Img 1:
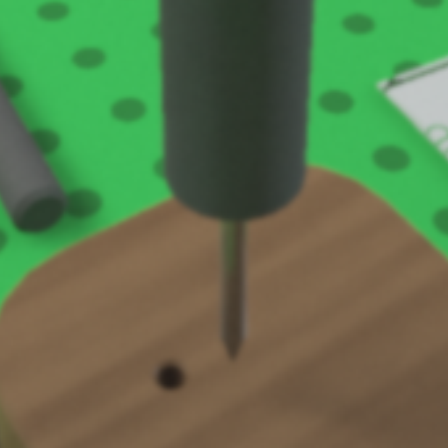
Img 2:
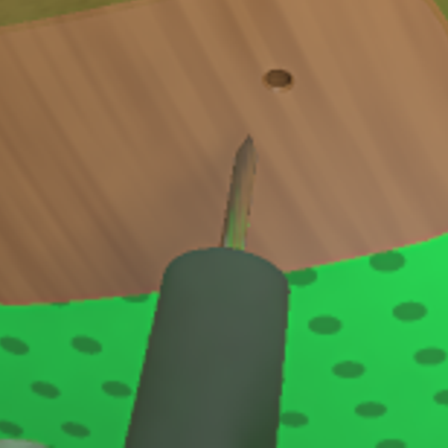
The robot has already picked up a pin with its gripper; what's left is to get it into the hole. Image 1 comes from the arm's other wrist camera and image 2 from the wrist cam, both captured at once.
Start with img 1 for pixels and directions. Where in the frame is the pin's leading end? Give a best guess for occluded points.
(232, 360)
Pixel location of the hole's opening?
(170, 374)
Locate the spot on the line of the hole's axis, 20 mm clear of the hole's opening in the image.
(165, 202)
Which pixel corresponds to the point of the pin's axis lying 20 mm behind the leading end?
(234, 180)
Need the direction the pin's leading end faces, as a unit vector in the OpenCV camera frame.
[0.00, 0.84, 0.55]
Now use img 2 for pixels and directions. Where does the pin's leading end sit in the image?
(249, 136)
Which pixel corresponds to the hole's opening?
(278, 80)
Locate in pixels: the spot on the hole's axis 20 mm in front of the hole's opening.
(261, 214)
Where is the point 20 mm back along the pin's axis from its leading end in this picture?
(227, 277)
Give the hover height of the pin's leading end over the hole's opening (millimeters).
3.7
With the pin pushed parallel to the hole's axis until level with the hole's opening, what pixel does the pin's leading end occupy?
(252, 113)
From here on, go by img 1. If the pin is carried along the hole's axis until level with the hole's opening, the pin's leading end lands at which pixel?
(232, 389)
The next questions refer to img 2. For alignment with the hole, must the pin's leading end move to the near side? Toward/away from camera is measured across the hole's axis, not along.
Yes
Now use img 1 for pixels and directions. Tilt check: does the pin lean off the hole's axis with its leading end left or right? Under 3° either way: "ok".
ok
